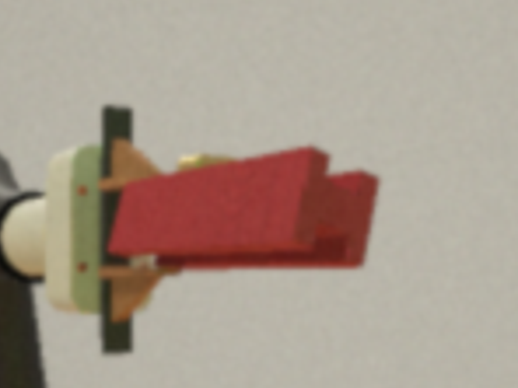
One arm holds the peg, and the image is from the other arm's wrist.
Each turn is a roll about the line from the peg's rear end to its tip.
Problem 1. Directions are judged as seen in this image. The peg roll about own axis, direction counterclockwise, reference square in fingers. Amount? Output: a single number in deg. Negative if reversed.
-15
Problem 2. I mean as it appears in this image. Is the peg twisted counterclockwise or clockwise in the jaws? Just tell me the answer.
Clockwise
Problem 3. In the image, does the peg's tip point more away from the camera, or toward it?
Toward
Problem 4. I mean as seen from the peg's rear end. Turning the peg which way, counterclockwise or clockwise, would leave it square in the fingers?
Clockwise
